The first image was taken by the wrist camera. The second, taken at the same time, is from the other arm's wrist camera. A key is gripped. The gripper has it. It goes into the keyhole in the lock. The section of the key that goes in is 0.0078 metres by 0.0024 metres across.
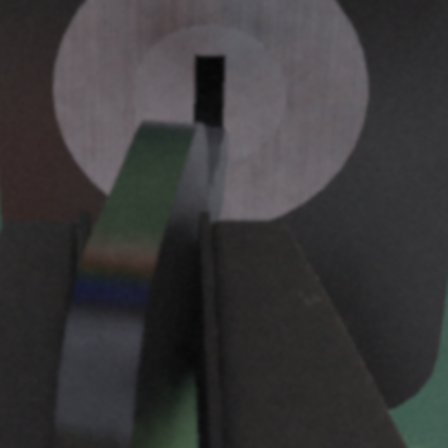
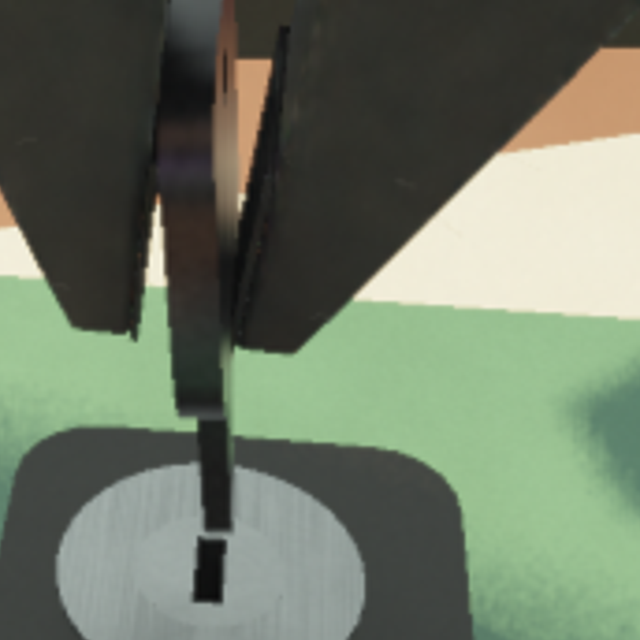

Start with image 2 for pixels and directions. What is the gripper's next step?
Tilt the key's rear end 7° right, pivoting on its tip. Shift the key 0.5 mm left and 1.0 mm to the far side. Then slide it straight in.
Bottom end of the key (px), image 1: (214, 144)
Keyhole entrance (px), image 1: (209, 96)
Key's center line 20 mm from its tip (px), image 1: (179, 271)
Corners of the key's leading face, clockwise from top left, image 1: (200, 131), (228, 133), (228, 158), (199, 155)
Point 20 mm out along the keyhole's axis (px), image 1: (206, 212)
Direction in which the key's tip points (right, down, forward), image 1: [0.18, -0.40, 0.90]
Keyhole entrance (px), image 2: (209, 570)
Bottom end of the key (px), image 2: (221, 524)
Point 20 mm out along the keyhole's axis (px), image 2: (227, 407)
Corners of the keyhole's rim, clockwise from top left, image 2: (197, 536), (227, 539), (222, 605), (191, 602)
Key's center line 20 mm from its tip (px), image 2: (212, 340)
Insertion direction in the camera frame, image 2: [0.03, 0.68, 0.73]
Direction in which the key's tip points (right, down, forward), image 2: [0.13, 0.71, 0.69]
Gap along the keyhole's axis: 7.3 mm
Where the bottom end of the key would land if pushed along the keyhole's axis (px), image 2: (214, 579)
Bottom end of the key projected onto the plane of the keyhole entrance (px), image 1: (214, 107)
